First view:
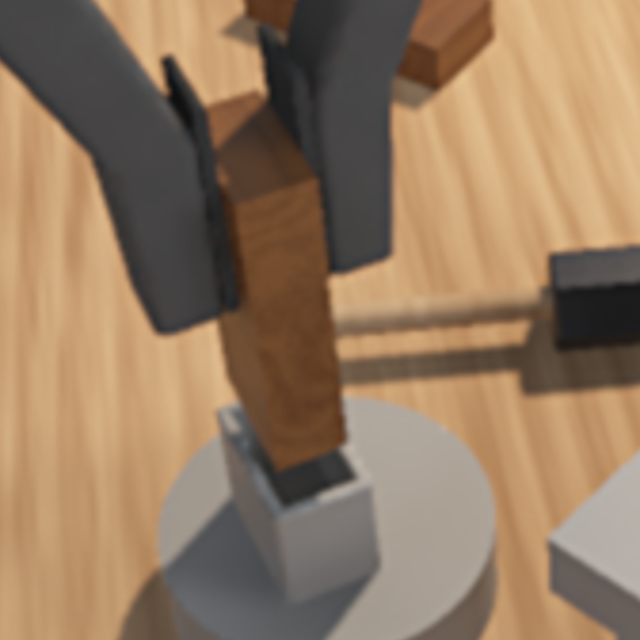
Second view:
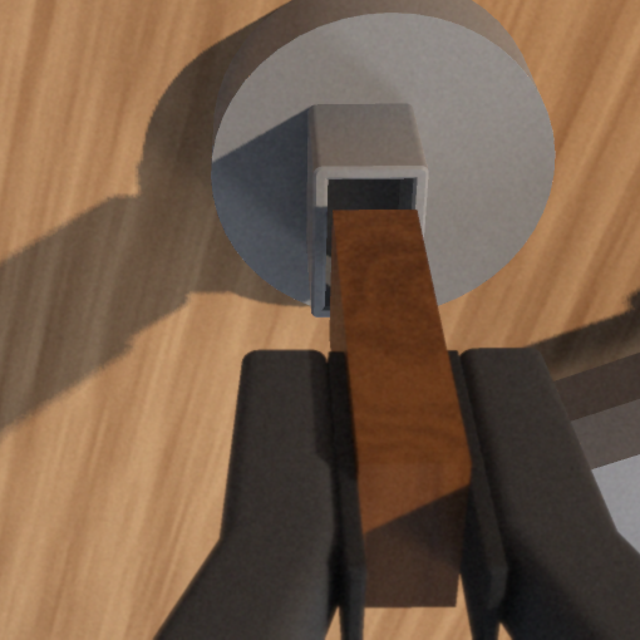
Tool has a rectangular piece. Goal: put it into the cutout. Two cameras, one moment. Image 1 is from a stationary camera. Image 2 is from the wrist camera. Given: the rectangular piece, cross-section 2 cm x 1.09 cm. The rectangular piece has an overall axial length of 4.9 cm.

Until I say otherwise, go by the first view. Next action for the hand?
It's lined up and straight, so guide it straight in.
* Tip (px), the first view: (286, 410)
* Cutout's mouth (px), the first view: (292, 444)
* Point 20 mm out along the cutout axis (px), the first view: (277, 348)
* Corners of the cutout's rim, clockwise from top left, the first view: (230, 411), (302, 385), (356, 478), (281, 507)
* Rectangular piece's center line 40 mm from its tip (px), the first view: (255, 201)
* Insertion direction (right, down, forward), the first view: [0.06, 0.70, 0.71]
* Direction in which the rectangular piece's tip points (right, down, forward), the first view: [0.06, 0.70, 0.71]
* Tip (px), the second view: (371, 274)
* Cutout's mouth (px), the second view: (368, 245)
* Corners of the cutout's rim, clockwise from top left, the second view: (328, 180), (413, 180), (405, 307), (325, 307)
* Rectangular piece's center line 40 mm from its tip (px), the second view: (400, 476)
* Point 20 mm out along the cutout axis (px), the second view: (380, 329)
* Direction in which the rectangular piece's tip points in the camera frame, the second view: [0.01, -0.54, 0.84]
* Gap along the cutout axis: 7.4 mm
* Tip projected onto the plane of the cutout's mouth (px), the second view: (367, 245)
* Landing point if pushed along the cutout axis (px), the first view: (291, 444)

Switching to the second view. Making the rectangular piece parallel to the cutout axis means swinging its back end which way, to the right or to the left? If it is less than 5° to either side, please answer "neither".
neither
